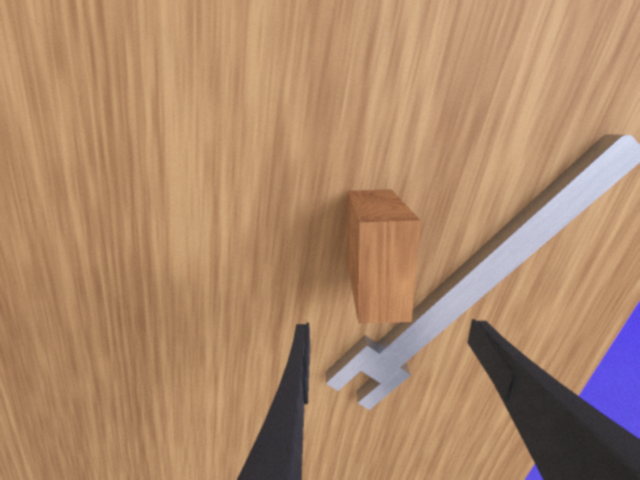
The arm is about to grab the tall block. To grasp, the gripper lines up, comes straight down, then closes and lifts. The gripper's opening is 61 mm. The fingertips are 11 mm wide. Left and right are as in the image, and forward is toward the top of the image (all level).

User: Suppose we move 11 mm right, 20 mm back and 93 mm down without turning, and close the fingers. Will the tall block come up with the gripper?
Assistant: Yes.
